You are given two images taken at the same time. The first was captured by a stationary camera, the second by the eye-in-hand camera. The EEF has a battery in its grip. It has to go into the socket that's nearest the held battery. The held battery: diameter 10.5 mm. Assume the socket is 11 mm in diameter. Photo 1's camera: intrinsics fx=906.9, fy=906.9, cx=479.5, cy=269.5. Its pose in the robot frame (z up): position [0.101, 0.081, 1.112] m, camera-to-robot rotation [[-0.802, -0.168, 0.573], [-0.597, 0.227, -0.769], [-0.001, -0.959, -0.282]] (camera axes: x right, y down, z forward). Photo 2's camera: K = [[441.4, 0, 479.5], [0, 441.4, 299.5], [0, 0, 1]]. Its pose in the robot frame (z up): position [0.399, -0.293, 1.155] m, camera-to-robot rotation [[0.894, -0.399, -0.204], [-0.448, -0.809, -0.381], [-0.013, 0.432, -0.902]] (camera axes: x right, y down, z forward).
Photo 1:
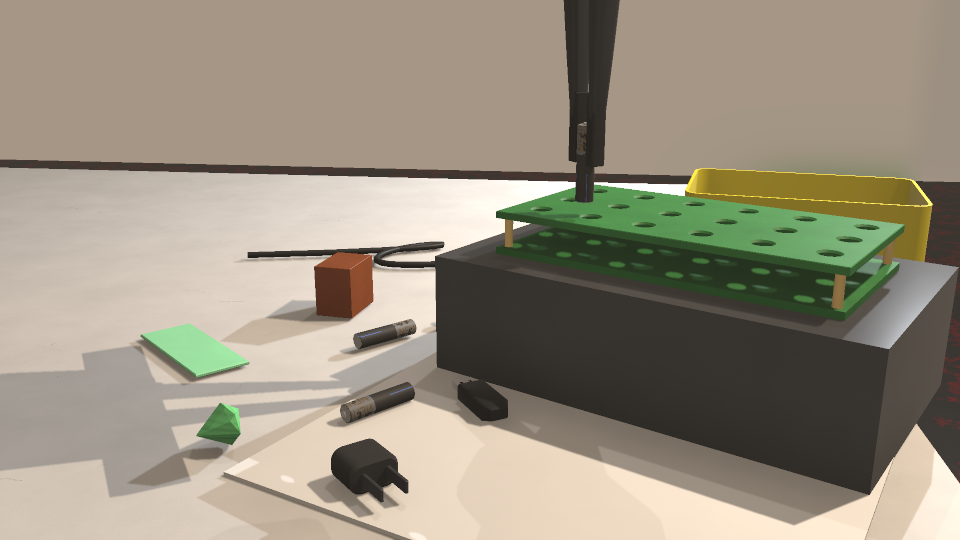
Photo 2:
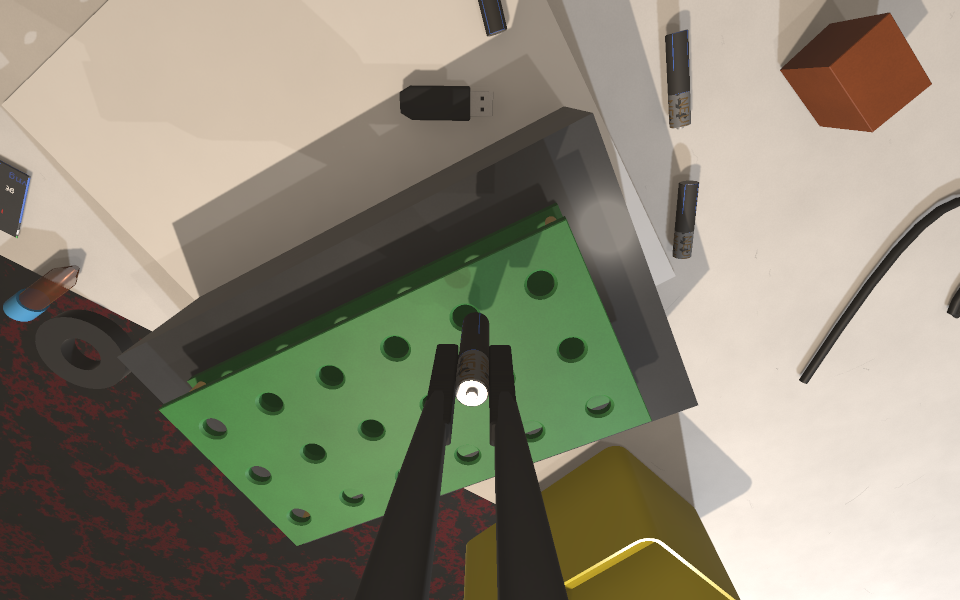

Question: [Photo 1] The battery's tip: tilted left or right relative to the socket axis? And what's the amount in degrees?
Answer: 0 deg

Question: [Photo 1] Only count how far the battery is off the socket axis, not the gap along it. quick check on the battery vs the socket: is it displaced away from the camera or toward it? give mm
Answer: away from the camera, 2.7 mm

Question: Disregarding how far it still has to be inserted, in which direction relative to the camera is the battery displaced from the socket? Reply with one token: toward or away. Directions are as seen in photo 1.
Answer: away
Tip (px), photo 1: [584, 201]
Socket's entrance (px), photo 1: [590, 216]
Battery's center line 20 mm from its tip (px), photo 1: [585, 166]
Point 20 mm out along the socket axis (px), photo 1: [592, 182]
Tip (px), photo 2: [475, 323]
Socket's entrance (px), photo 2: [465, 317]
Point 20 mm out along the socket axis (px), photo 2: [463, 343]
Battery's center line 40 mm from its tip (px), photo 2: [472, 385]
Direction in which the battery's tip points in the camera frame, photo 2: [0.02, -0.43, 0.90]
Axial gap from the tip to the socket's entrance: 8.4 mm
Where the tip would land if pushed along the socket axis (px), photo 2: [476, 313]
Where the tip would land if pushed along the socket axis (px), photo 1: [583, 215]
